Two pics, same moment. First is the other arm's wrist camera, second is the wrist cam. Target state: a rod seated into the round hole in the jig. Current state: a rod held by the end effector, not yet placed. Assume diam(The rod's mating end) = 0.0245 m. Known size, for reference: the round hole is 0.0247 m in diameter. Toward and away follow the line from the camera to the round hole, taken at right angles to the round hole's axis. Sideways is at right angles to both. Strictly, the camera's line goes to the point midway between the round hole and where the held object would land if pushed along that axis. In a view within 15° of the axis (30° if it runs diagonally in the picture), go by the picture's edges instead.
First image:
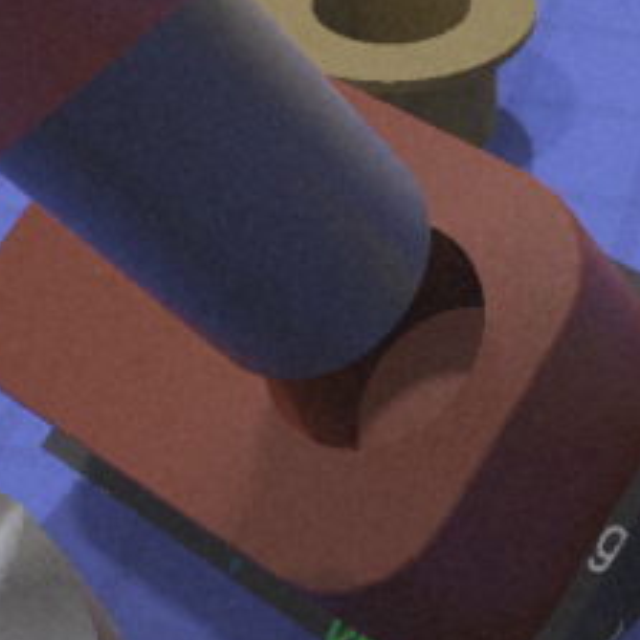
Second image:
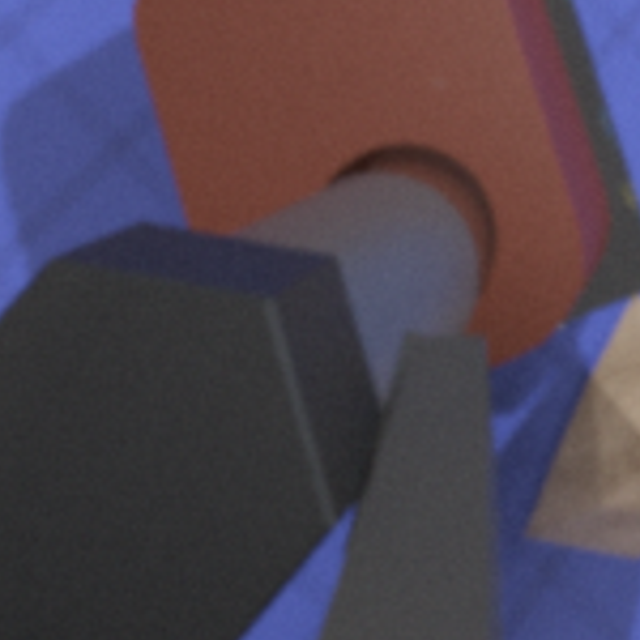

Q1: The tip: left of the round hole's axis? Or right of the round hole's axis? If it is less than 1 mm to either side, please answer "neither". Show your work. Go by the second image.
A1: Tip at [377, 278], round hole at [400, 243]
Gap along the axis ≈ 16.9 mm
Pushed straight in, it lands at [410, 253]
Its miss has a component of 11.0 px right
Scale that way ≈ 7.87 px/mm
Offset = 11.0 / 7.87 = 1.4 mm
Answer: right

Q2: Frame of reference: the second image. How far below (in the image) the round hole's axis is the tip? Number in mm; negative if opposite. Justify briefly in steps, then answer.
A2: Tip at [377, 278], round hole at [400, 243]
Gap along the axis ≈ 16.9 mm
Pushed straight in, it lands at [410, 253]
Its miss has a component of 9.9 px down in the image
Scale that way ≈ 8.19 px/mm
Offset = 9.9 / 8.19 = 1.2 mm
Answer: 1.2

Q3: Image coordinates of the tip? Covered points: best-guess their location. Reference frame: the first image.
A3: [320, 264]

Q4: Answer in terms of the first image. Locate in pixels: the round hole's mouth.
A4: [372, 331]

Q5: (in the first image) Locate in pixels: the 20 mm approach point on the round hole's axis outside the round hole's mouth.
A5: [288, 252]

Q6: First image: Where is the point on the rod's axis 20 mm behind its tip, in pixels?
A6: [226, 174]

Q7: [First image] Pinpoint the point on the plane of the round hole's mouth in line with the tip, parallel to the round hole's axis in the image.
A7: [388, 330]

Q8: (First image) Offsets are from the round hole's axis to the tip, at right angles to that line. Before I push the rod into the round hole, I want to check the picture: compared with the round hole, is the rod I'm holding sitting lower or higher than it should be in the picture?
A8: higher
